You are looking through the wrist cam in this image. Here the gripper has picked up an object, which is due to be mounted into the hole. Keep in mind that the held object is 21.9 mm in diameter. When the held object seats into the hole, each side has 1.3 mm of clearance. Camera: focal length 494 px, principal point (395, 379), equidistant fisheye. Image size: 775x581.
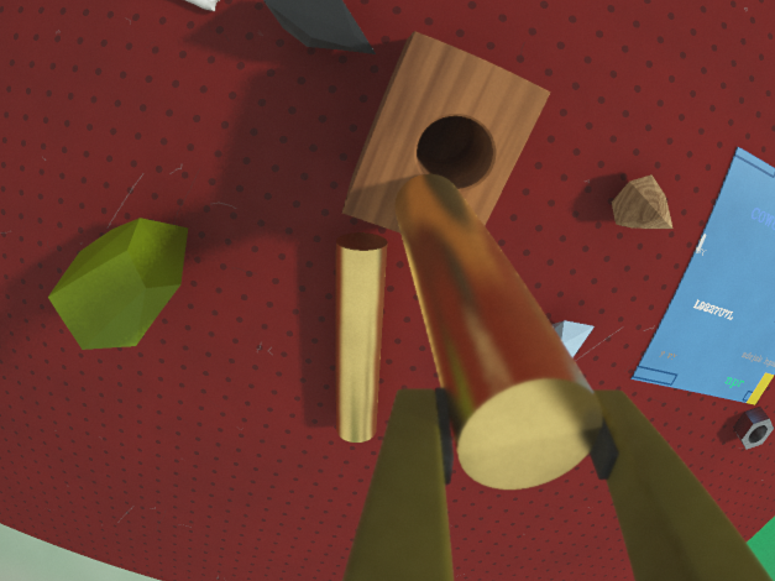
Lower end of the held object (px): (428, 206)
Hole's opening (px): (455, 153)
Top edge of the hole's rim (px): (456, 116)
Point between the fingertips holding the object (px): (513, 400)
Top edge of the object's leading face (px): (429, 173)
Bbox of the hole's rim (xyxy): [416, 116, 493, 189]
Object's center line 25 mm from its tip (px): (441, 232)
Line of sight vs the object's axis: 19 degrees
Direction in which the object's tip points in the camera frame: [-0.08, -0.61, 0.79]
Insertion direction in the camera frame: [-0.02, -0.60, 0.80]
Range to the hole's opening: 16.1 cm
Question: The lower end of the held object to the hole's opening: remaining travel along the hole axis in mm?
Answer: Can't tell exactly from nearly end-on: probably 0 to 5 mm. A side view would settle it.
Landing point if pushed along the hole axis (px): (428, 205)
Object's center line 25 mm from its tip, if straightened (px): (435, 231)
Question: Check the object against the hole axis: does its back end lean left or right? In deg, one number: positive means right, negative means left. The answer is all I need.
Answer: +4
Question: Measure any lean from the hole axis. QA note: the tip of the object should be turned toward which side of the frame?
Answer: Right
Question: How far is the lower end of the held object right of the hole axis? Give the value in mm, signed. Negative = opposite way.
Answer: -8
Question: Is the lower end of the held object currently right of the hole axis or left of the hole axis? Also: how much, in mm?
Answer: 8 mm left
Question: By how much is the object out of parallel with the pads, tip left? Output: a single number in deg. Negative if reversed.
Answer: +5
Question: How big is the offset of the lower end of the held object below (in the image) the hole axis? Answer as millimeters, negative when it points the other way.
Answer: +18
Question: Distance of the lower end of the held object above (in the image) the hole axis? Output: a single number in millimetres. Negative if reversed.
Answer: -18
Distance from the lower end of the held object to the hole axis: 20 mm
